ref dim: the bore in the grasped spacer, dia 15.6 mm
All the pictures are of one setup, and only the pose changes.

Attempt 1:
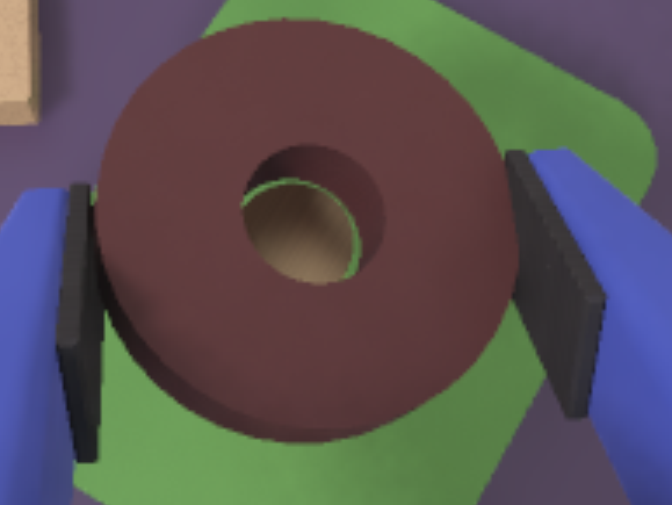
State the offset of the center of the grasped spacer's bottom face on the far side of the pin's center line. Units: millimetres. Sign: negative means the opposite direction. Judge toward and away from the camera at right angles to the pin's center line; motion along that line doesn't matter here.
-3

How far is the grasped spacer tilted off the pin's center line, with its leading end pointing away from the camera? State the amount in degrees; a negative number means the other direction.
-2

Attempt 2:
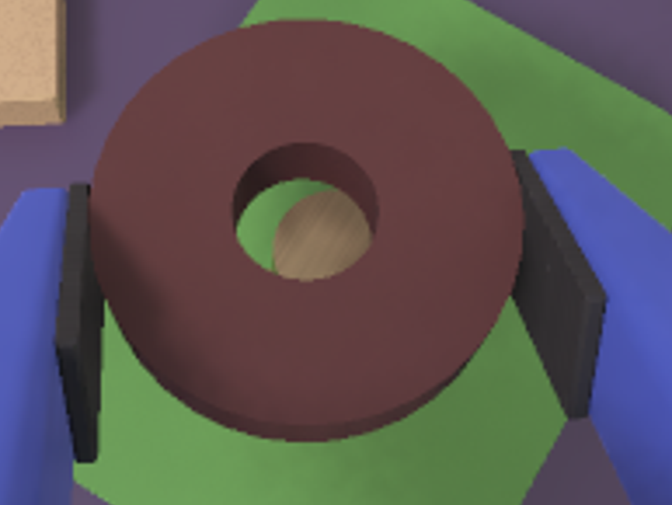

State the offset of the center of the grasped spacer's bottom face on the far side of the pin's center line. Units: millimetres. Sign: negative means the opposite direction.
-1

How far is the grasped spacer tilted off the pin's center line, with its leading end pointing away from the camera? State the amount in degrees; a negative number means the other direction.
-1

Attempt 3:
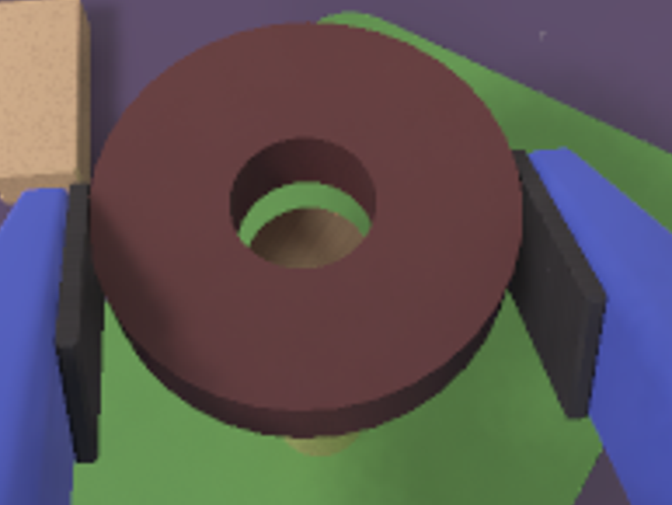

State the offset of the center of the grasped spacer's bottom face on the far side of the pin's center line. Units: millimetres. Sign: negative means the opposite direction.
0

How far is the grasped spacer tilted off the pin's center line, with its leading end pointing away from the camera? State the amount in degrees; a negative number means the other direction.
0

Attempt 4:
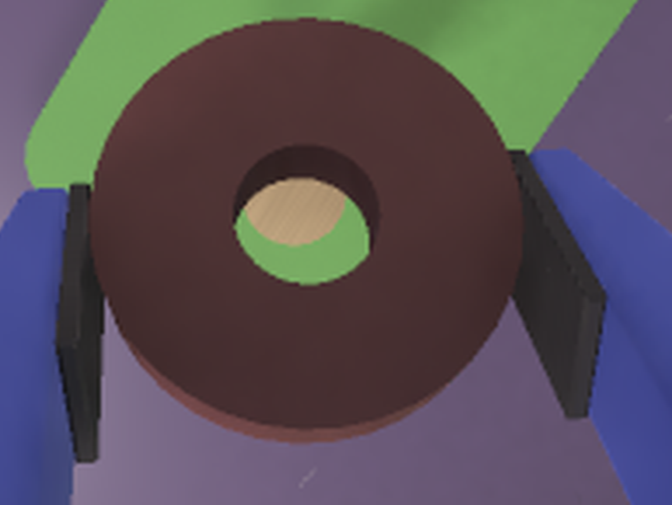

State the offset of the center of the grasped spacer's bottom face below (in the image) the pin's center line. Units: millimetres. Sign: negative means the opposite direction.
-2

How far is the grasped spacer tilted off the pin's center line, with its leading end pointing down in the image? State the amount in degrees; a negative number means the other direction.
32

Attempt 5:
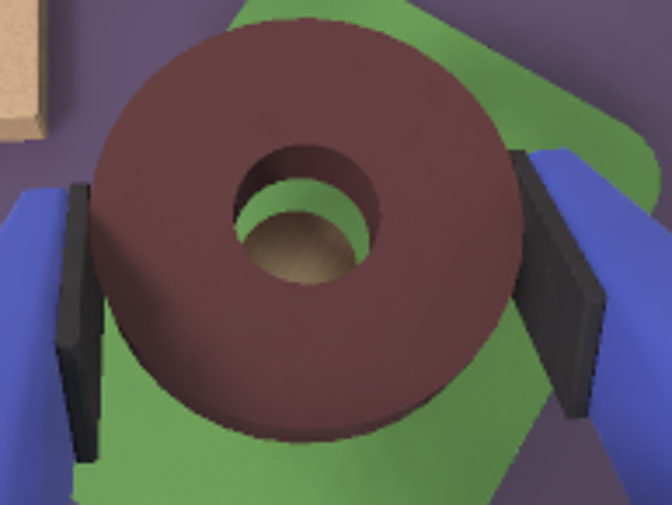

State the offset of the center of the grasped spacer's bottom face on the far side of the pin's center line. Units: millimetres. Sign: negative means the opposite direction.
0

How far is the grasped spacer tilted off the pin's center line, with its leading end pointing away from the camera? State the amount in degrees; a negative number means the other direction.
0

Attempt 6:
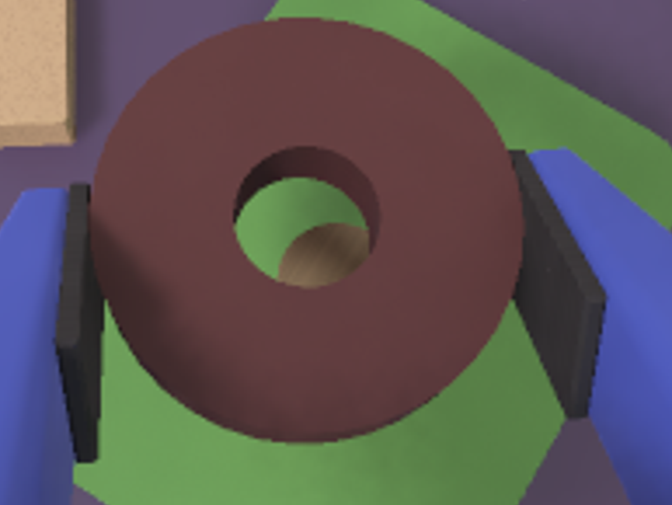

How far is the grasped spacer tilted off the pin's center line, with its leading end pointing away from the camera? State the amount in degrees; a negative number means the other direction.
1

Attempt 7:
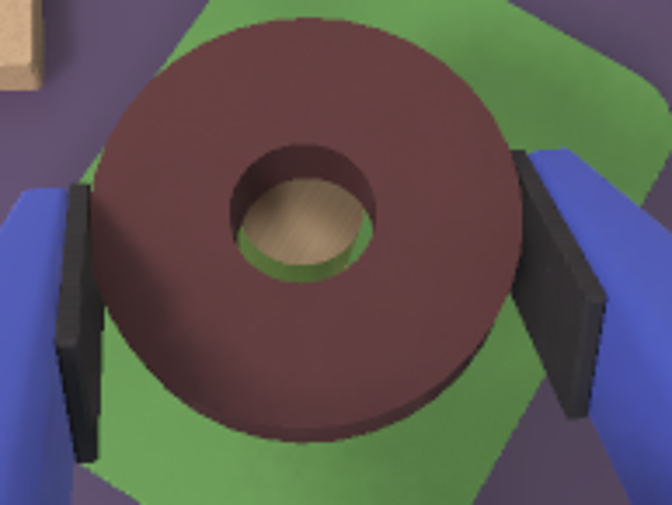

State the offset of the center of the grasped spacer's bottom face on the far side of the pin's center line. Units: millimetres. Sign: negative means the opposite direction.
-5

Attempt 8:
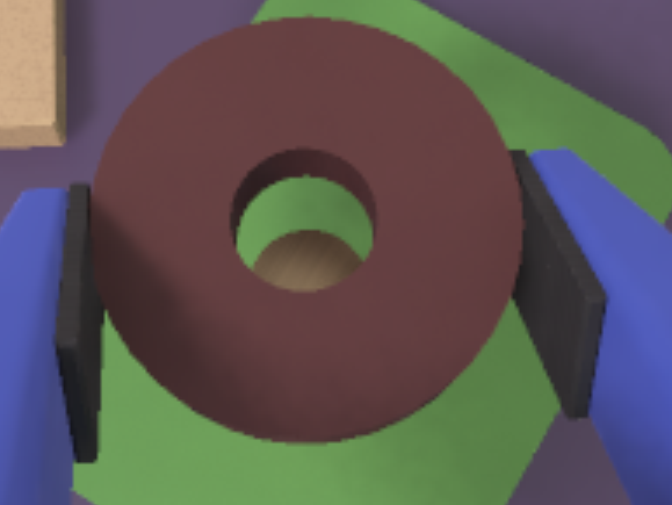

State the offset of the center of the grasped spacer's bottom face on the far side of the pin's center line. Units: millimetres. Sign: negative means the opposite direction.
2

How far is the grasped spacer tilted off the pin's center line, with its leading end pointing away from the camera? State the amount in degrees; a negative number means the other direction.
3
